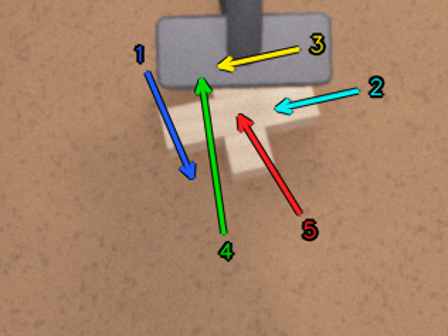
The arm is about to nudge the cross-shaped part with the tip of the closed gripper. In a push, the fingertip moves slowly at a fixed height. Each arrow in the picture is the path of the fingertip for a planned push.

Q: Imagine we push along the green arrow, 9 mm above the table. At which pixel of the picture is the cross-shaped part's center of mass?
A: (239, 117)

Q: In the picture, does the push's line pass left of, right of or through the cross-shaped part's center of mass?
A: Left of it

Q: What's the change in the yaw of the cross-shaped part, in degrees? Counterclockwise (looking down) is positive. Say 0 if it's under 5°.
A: -42
